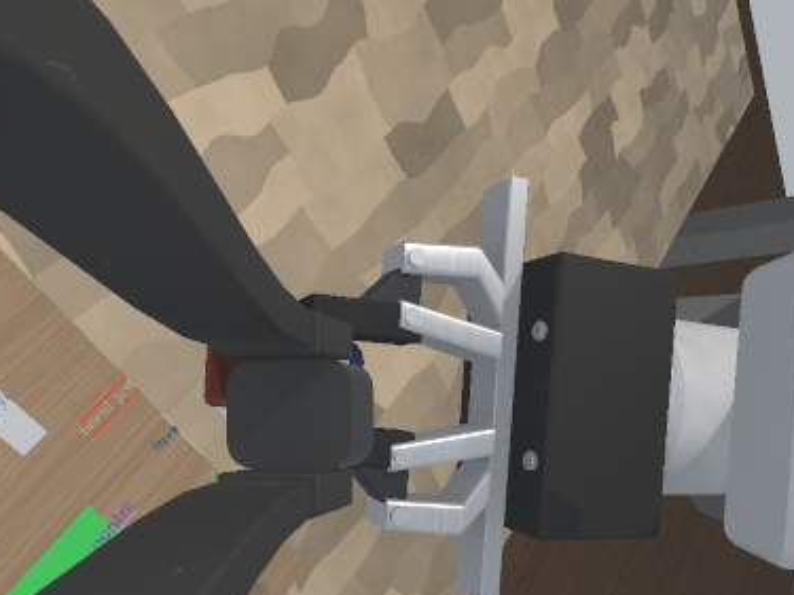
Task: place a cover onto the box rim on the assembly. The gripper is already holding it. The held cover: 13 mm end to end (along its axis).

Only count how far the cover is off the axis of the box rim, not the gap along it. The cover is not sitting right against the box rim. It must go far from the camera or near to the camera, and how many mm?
Far from the camera, by 16.7 mm.

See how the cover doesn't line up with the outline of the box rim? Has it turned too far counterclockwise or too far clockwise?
counterclockwise

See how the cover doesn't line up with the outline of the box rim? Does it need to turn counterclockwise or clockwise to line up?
clockwise

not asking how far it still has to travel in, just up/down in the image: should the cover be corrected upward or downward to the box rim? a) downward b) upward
b
